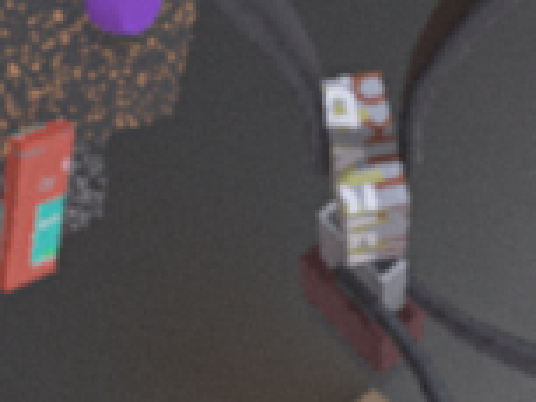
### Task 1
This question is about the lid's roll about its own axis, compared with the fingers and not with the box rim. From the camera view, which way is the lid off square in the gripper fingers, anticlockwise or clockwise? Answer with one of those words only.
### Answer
anticlockwise
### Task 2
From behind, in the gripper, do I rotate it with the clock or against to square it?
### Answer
with
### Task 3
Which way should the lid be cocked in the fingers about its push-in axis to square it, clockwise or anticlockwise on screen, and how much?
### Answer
clockwise, 11°
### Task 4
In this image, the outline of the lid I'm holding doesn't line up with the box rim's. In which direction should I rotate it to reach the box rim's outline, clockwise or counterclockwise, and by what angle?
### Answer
Counterclockwise, 31°.
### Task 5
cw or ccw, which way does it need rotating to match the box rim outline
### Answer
ccw
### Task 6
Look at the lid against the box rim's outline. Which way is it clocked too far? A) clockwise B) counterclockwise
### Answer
A
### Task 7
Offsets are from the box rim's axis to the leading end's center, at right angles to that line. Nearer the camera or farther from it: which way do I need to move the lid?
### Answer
Farther from it.
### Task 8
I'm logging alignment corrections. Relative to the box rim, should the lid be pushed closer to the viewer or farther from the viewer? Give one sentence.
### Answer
It should be pushed farther from the viewer.
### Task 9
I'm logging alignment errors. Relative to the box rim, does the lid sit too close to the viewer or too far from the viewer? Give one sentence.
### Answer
It sits too close to the viewer.
